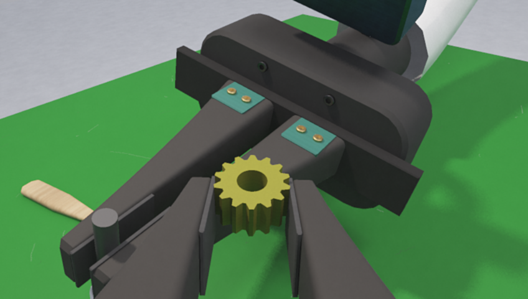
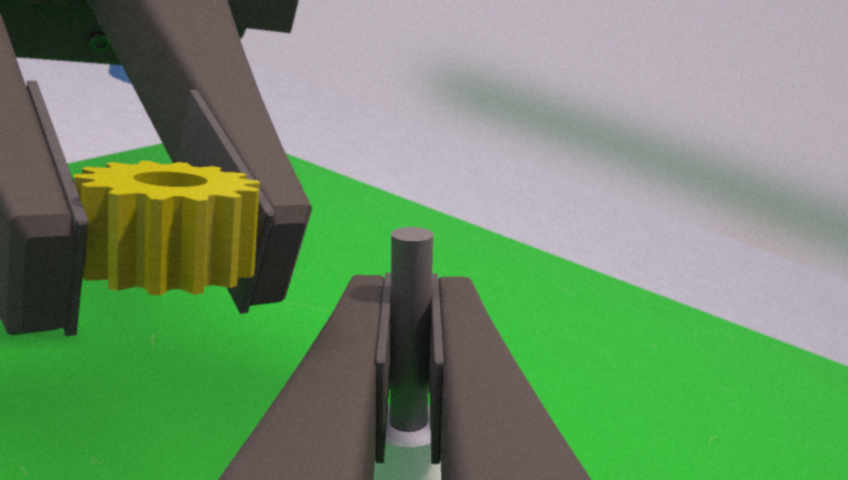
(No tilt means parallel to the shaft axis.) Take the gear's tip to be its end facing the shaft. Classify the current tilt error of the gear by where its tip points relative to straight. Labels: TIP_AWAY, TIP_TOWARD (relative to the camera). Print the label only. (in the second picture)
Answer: TIP_TOWARD

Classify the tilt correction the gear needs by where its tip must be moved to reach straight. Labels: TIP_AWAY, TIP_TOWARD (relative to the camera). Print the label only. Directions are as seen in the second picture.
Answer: TIP_AWAY

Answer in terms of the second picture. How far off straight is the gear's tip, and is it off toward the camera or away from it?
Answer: 3.5°, toward the camera

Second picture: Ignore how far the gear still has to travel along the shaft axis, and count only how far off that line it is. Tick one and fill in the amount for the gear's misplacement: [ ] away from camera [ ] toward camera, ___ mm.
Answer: Toward camera, 22.4 mm

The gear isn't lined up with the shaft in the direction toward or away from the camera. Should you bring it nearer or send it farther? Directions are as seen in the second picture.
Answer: Farther

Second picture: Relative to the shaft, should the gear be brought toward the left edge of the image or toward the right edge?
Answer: It should be brought toward the right edge.

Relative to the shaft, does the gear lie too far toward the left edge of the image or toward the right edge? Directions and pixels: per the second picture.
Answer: It lies too far toward the left edge.

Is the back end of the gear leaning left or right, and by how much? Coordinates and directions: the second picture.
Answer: Right, 6.1°

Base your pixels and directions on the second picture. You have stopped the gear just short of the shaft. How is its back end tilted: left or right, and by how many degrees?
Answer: Right, 6.1°

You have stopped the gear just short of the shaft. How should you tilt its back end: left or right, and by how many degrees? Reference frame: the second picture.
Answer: Left, 6.1°
